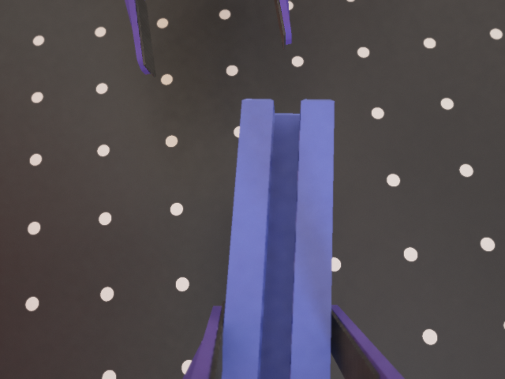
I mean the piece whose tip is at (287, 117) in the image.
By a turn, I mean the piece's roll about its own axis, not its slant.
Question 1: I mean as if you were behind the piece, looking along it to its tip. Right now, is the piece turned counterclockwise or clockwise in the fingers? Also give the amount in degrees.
8° counterclockwise
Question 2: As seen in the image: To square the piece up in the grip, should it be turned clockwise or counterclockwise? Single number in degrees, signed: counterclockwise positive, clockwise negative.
-8
